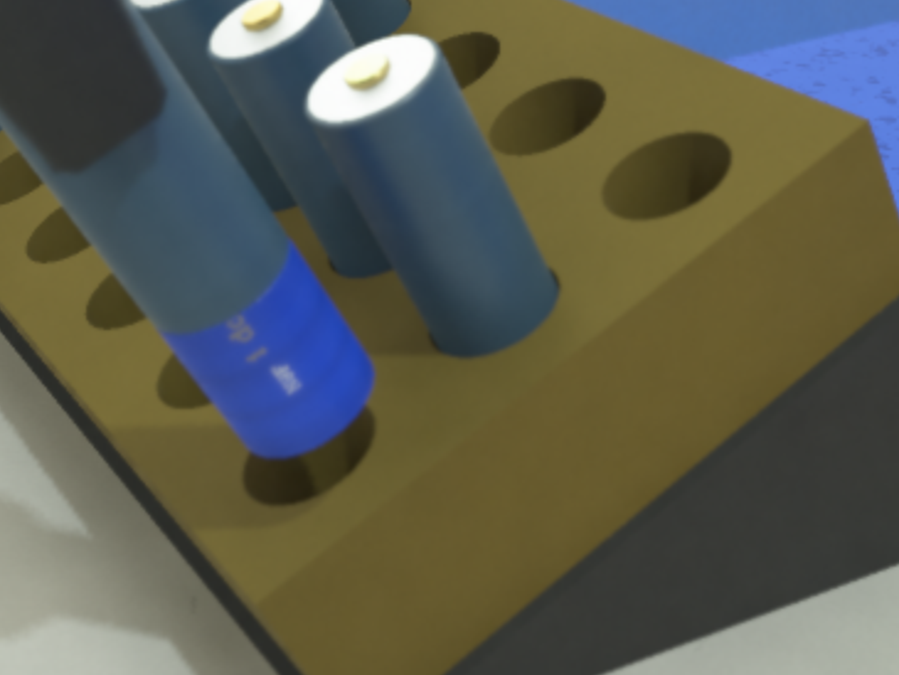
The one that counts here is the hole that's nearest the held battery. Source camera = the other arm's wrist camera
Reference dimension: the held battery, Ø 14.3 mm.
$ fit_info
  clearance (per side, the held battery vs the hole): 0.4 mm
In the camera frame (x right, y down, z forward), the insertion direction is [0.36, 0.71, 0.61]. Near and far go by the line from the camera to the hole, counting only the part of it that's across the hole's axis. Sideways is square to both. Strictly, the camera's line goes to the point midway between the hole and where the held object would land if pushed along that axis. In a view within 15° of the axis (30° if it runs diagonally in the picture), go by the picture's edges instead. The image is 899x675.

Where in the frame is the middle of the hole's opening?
(308,450)
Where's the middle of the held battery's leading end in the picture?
(309,403)
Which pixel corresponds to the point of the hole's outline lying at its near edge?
(332,487)
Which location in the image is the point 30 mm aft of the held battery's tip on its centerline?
(139,167)
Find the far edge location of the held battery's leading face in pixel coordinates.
(286,369)
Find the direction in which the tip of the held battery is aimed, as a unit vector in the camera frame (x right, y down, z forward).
[0.39, 0.69, 0.62]
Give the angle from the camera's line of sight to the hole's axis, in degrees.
54°
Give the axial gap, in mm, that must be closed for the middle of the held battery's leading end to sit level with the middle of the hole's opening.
10.1 mm
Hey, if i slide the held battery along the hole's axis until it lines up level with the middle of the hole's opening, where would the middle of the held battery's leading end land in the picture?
(355,473)
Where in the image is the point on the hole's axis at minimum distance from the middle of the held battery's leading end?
(262,381)
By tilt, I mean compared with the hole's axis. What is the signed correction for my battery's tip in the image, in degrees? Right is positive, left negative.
-2°
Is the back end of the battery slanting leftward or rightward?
It slants leftward.
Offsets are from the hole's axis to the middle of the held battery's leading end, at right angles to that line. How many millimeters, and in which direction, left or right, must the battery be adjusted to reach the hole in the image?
2.6 mm, left
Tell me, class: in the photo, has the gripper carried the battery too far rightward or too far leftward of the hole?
It has carried it too far rightward.
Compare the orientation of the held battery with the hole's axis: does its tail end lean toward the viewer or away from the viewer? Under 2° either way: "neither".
neither
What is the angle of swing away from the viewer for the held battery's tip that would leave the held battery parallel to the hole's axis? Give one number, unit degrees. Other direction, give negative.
0
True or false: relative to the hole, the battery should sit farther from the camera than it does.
True
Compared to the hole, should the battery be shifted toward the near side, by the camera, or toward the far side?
Toward the far side, 7.7 mm.
